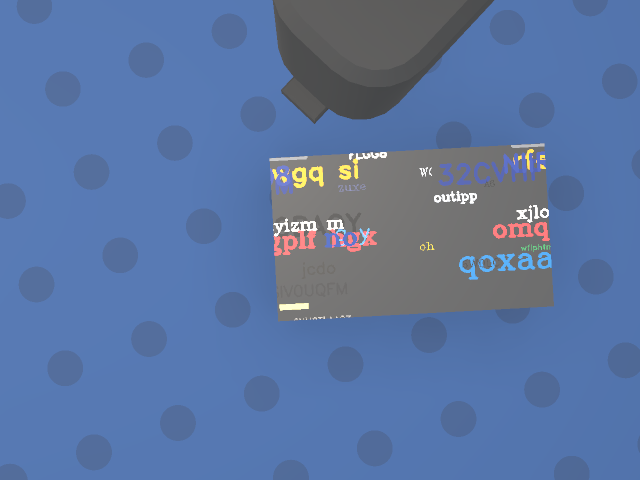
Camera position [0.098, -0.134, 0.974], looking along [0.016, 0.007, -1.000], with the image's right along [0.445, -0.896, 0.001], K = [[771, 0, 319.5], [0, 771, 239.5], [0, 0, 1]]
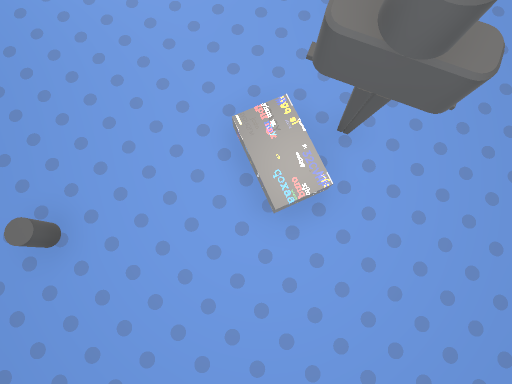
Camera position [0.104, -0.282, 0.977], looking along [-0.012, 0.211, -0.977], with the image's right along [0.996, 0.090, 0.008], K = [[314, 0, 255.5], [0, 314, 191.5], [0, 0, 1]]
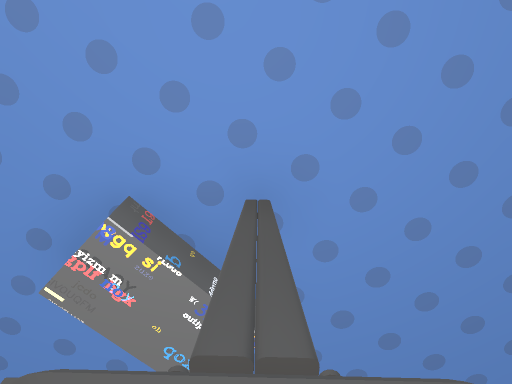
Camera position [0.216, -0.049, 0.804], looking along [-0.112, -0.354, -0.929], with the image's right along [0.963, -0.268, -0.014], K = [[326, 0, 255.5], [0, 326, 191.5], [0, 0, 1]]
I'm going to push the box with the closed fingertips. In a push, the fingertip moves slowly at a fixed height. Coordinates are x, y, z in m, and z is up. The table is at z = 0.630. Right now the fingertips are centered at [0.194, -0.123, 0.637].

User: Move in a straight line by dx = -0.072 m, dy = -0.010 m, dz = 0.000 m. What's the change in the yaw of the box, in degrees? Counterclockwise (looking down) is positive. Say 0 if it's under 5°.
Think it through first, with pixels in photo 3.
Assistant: The push goes from [257, 209] to [145, 253].
In photo 3, it goes mostly left.
The center of mass is at [162, 300]. Projected to the push's height, it's at [165, 293].
The push's line passes above the center of mass.
Pushing left, above the center of mass, turns it counterclockwise.
Answer: 25

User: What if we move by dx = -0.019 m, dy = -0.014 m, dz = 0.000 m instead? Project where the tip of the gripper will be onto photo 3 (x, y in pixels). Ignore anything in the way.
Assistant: [232, 239]

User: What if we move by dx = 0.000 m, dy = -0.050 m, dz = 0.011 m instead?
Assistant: [280, 293]
